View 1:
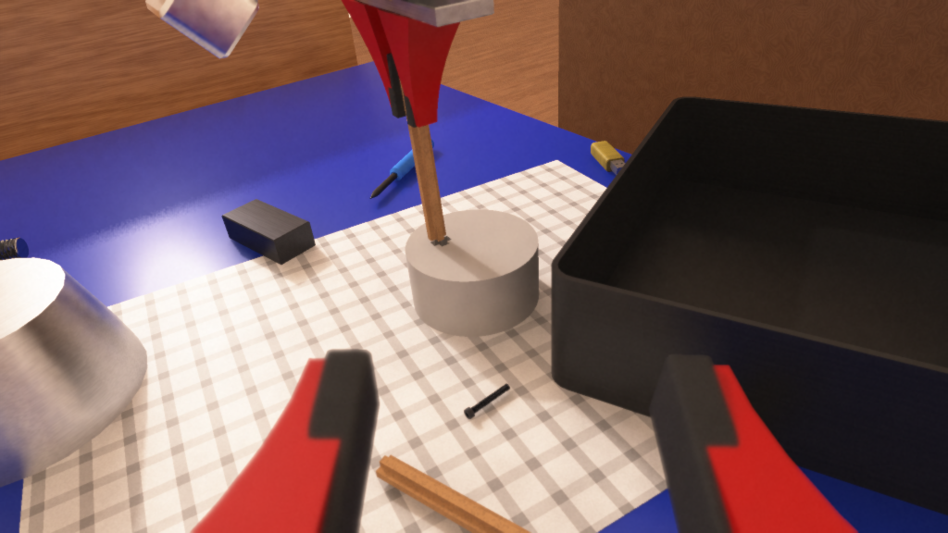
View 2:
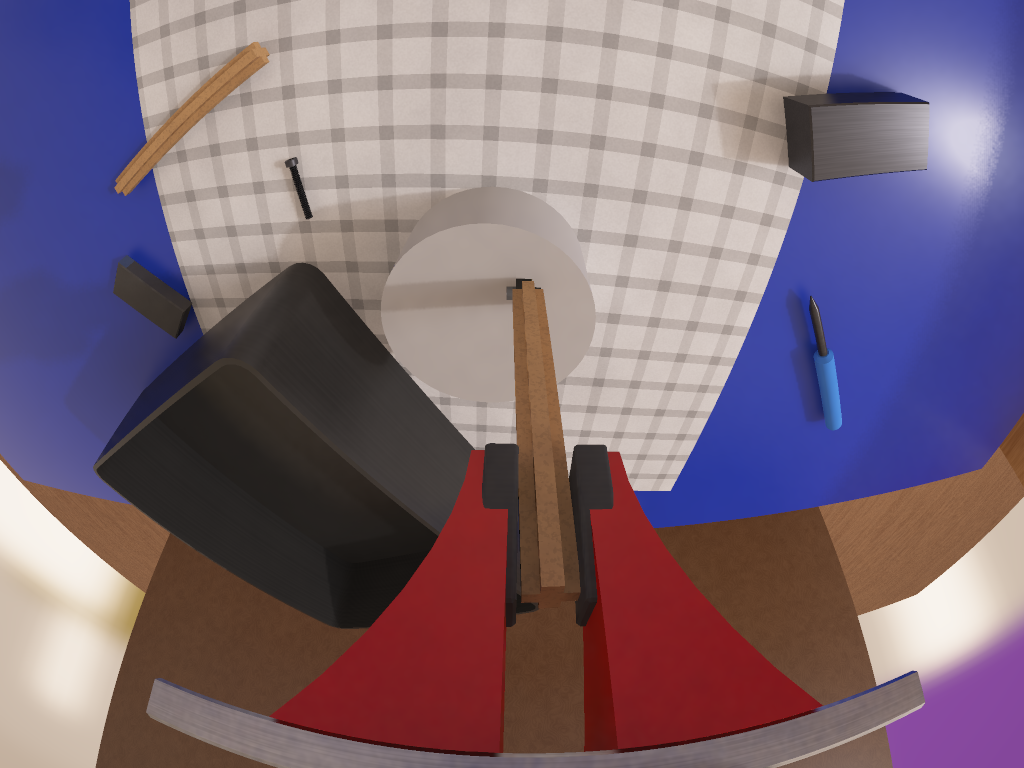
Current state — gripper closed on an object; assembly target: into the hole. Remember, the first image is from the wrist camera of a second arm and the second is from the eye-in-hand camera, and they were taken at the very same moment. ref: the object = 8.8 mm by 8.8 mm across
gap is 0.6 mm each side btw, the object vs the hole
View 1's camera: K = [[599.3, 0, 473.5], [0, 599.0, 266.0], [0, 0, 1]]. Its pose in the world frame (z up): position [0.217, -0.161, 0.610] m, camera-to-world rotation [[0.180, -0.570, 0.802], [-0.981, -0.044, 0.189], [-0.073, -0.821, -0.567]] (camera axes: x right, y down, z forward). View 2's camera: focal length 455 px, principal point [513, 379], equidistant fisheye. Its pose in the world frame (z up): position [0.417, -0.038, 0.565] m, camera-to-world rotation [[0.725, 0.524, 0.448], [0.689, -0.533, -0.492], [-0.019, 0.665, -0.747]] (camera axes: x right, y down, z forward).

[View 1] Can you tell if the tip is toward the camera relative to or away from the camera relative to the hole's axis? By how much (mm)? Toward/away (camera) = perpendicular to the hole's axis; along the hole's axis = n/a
0 mm
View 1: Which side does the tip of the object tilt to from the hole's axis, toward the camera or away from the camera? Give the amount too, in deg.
1° toward
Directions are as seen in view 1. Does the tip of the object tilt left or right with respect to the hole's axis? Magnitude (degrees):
2° right
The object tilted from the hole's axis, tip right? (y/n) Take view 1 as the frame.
yes
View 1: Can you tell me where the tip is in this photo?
[437, 236]
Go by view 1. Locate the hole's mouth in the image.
[440, 240]
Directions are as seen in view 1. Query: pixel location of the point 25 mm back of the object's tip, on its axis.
[429, 192]
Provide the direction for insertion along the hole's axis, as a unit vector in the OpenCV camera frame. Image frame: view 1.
[0.07, 0.82, 0.57]
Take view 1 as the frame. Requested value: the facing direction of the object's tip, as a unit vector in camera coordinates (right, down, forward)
[0.11, 0.83, 0.55]
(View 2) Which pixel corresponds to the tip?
[527, 294]
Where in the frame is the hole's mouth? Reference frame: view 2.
[523, 293]
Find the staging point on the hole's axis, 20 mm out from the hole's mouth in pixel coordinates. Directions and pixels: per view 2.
[523, 333]
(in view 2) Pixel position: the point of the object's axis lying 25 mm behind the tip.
[532, 345]
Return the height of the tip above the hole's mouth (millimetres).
2
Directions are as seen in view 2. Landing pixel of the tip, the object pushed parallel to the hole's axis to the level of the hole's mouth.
[527, 290]
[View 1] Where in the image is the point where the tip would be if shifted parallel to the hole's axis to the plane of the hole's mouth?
[437, 240]
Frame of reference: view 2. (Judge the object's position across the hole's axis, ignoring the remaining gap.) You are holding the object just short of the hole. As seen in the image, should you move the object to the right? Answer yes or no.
No
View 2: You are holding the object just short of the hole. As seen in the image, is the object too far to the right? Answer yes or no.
Yes
